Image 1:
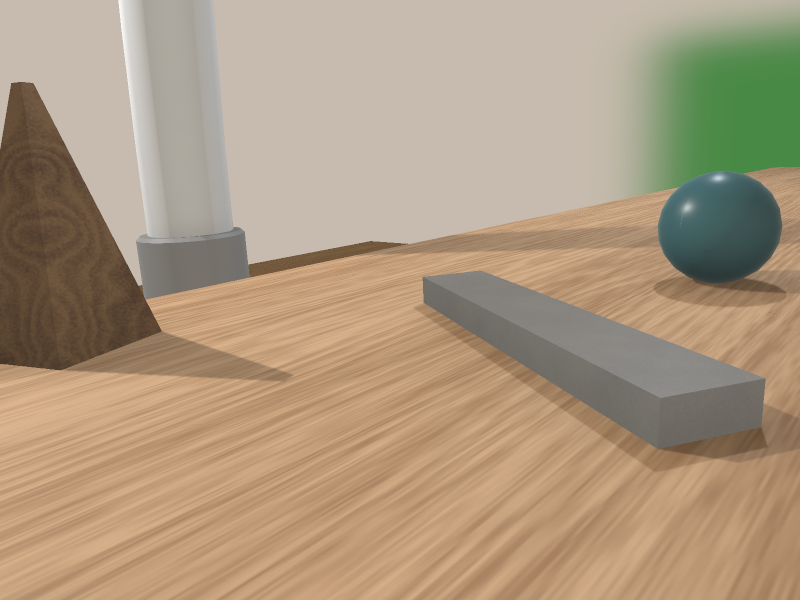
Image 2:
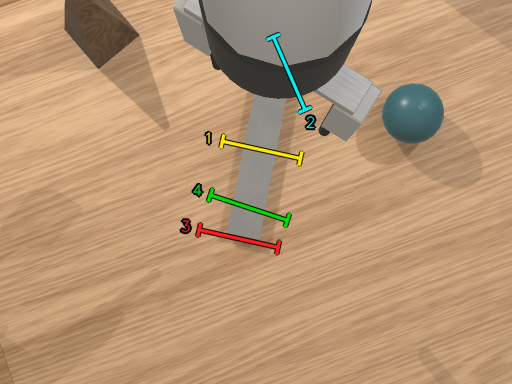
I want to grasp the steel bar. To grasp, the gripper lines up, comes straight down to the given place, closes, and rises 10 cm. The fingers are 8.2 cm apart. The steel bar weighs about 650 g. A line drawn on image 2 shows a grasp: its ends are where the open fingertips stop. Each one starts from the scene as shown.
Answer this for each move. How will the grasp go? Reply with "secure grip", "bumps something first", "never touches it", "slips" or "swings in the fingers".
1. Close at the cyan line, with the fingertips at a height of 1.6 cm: never touches it
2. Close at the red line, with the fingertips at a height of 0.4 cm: slips
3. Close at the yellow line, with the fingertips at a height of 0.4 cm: secure grip
